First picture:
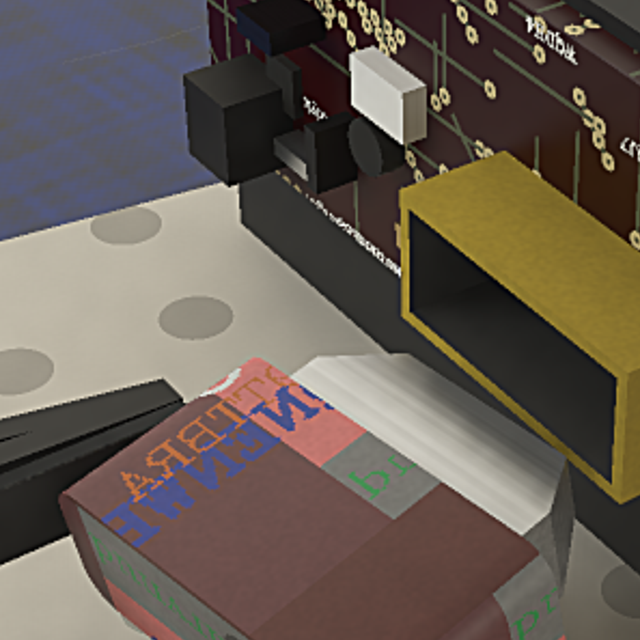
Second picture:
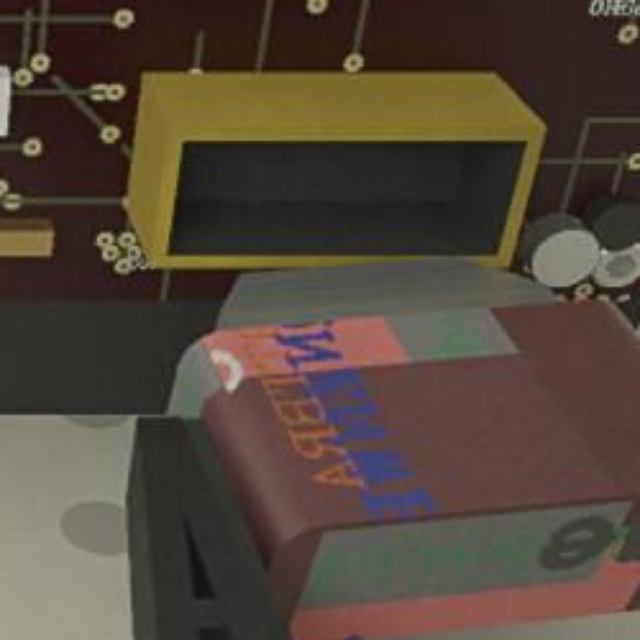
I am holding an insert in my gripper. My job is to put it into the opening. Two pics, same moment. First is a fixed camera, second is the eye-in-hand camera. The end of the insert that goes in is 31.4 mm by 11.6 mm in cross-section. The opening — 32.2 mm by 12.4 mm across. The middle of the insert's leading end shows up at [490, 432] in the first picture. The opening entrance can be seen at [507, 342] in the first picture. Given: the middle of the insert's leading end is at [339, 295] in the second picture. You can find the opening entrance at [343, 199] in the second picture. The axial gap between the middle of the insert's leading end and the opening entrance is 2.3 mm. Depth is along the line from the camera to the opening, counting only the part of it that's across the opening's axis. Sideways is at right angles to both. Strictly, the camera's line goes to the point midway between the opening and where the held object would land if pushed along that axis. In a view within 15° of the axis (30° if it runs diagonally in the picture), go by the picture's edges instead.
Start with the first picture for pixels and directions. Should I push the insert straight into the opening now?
Not yet. Swing the insert's tail end 13° toward the top of the picture, pivoting on its leading end. Move the insert 7 mm toward the top of the picture and 6 mm toward the viewer. Then push it straight in.
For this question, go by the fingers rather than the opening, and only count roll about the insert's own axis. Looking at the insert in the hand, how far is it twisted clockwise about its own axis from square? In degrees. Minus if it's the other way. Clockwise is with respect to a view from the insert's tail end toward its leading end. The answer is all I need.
1
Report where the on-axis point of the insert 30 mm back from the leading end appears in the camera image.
[246, 625]
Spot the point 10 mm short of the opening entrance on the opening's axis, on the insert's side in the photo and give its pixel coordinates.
[418, 381]
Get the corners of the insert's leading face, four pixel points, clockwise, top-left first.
[407, 353], [566, 456], [575, 514], [419, 410]
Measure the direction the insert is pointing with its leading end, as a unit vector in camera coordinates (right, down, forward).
[0.66, -0.54, 0.52]
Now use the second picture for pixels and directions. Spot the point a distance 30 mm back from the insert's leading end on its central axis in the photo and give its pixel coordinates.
[484, 534]
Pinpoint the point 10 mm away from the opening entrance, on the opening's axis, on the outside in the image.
[377, 251]
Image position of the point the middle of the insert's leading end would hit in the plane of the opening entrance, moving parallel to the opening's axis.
[332, 283]
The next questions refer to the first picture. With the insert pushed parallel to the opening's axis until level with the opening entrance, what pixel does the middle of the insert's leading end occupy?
[509, 423]
